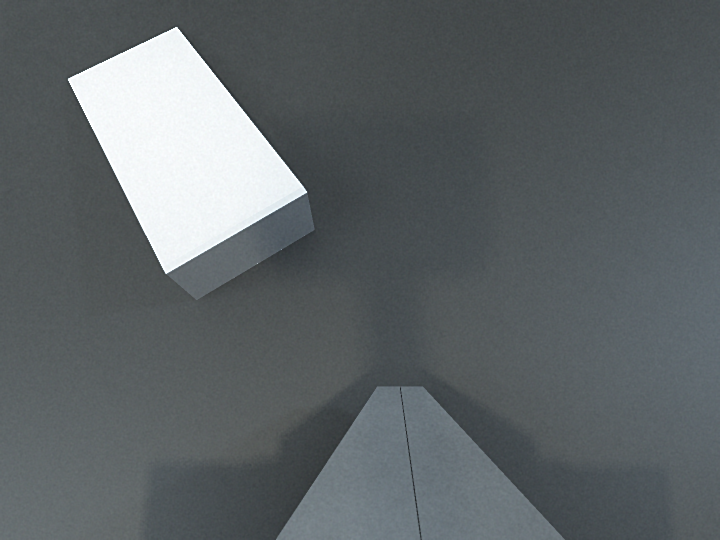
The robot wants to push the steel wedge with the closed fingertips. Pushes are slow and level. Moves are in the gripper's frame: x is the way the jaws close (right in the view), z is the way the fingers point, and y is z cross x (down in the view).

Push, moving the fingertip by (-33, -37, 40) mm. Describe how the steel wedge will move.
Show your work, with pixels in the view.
The push goes from (398, 405) to (277, 200).
In the view, it goes mostly up.
The center of mass is at (196, 166). Projected to the push's height, it's at (192, 161).
The push's line passes right of the center of mass.
Pushing up, right of the center of mass, turns it counterclockwise.
Answer: It slides, and turns counterclockwise by about 5° (seen from above).

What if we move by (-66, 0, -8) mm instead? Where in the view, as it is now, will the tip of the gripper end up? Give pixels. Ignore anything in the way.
(107, 428)

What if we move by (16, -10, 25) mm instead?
(453, 313)
